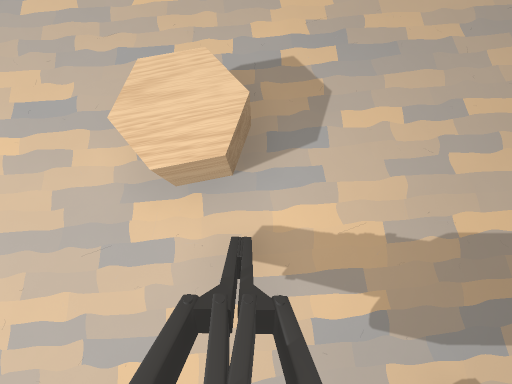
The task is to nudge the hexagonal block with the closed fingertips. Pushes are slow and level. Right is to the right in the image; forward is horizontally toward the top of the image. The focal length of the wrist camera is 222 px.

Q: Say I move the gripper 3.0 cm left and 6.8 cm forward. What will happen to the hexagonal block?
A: It slides along with almost no turn.

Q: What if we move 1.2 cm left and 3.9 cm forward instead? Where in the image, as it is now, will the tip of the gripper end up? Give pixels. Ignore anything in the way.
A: (225, 191)

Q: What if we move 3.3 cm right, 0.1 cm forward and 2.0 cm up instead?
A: (295, 246)
